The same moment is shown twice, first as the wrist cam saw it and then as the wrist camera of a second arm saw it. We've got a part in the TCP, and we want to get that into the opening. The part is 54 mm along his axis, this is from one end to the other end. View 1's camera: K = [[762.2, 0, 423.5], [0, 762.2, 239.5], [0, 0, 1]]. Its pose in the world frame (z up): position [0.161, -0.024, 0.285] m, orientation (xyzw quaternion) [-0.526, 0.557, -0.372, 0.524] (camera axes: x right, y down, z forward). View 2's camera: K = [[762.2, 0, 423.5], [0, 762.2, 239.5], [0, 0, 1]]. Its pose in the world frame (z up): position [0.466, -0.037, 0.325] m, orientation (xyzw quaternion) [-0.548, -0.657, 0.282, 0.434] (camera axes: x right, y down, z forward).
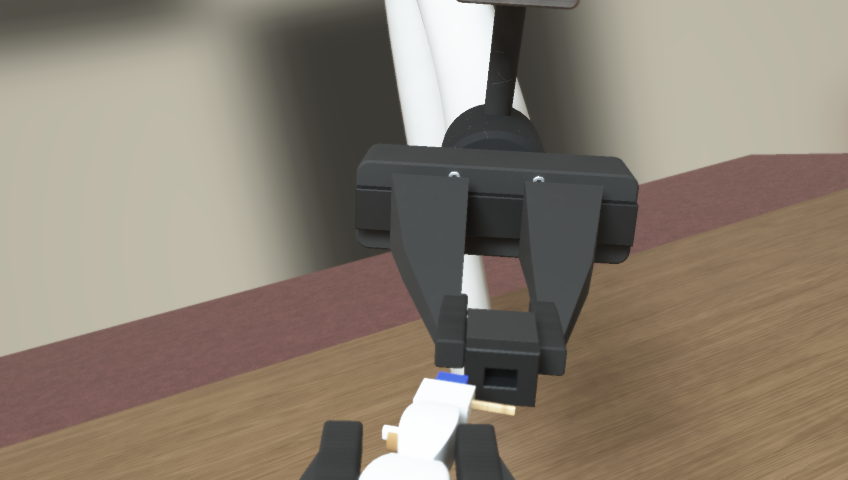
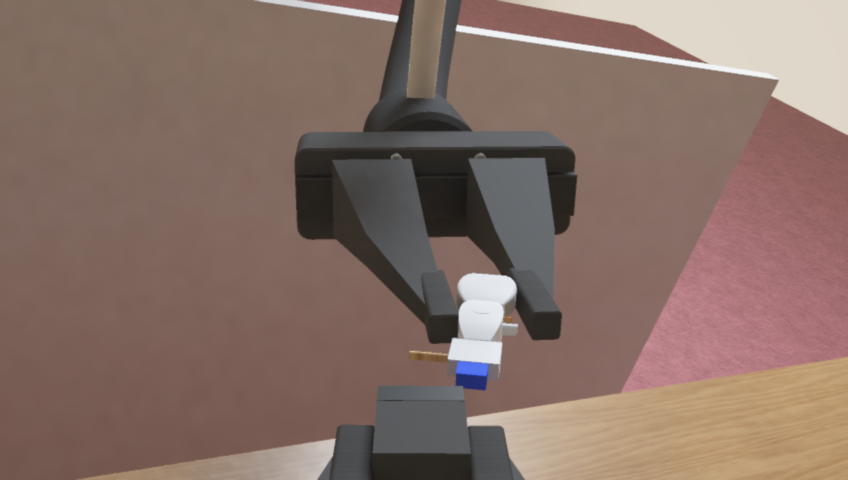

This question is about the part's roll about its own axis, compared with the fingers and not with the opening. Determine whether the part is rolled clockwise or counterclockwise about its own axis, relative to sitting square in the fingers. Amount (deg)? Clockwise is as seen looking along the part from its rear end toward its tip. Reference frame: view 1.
0.3° clockwise
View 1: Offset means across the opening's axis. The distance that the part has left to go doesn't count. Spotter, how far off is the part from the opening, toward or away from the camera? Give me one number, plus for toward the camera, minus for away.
+3.9 mm
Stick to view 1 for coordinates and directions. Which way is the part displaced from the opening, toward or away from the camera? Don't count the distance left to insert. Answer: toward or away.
toward
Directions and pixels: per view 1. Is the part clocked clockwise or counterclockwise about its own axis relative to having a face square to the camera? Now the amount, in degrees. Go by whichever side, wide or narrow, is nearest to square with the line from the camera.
17.6° counterclockwise
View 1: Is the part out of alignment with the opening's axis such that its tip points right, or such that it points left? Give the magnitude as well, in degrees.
9.5° right
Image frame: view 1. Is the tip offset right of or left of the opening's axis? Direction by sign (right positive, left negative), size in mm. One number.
-11.3
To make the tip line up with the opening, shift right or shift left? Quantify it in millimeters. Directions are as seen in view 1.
11.3 mm right
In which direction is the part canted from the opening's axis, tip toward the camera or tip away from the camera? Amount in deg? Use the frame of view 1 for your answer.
2.2° away
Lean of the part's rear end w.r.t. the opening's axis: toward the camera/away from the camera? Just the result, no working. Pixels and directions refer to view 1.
Toward
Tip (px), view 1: (453, 381)
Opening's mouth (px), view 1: (500, 378)
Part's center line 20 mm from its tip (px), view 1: (434, 425)
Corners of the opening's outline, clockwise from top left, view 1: (485, 368), (517, 371), (516, 388), (484, 386)
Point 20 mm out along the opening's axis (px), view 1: (502, 424)
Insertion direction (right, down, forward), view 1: [0.07, -0.33, 0.94]
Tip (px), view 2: (470, 381)
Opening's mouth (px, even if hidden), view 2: (419, 415)
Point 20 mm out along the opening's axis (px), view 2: (419, 368)
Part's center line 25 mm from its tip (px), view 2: (480, 329)
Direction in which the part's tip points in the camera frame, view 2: [-0.15, 0.37, -0.92]
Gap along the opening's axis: 8.4 mm
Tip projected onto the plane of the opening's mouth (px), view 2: (473, 402)
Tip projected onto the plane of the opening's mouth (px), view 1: (454, 363)
